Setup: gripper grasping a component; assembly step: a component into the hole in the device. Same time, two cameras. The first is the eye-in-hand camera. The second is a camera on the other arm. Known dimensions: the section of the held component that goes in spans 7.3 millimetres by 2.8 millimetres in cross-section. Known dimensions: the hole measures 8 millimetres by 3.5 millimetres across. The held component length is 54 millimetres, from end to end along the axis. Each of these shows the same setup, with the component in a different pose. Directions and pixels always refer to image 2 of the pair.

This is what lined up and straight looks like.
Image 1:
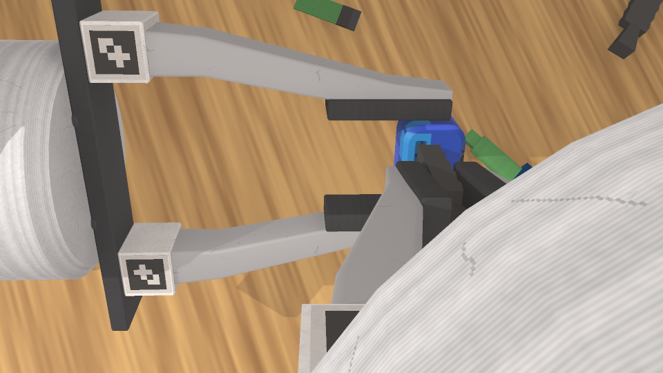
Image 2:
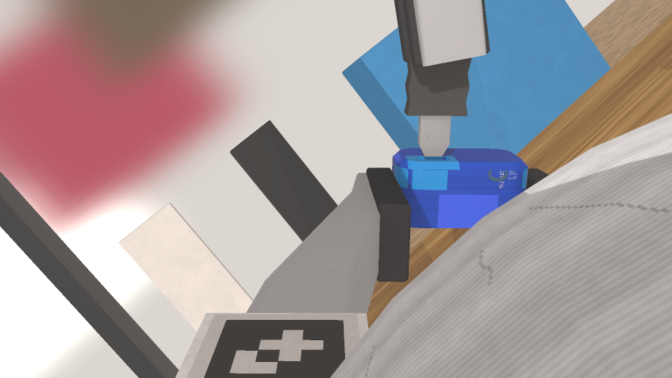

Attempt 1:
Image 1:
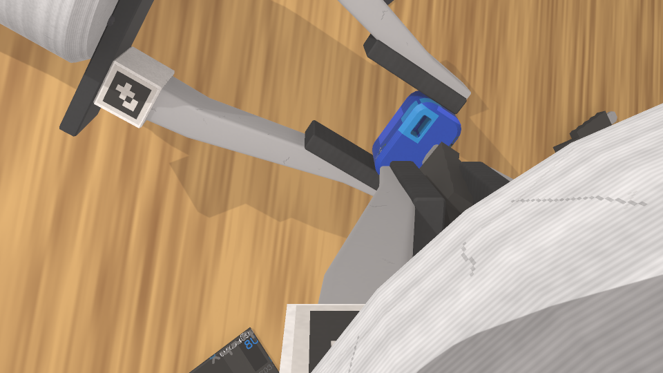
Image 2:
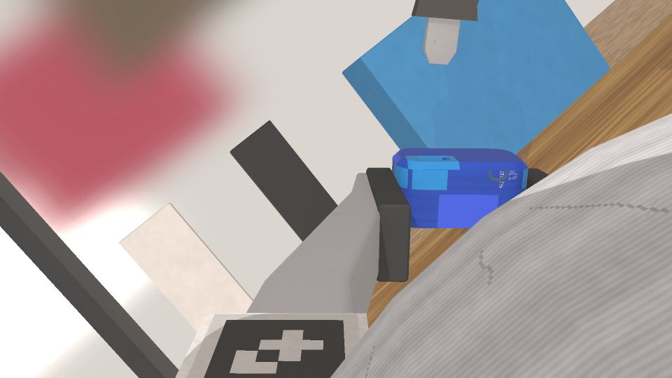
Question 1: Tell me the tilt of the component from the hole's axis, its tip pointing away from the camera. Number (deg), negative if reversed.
+1.8
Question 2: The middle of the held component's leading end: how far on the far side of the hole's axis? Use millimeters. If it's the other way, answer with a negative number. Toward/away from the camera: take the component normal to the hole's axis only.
0.0
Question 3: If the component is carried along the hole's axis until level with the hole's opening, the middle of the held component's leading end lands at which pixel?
(432, 158)
